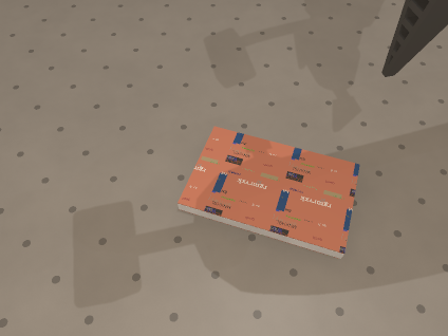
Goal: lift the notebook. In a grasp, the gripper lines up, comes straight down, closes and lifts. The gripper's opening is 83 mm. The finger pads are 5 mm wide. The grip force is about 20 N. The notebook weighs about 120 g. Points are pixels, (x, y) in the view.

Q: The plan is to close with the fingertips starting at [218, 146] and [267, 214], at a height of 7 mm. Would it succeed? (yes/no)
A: no
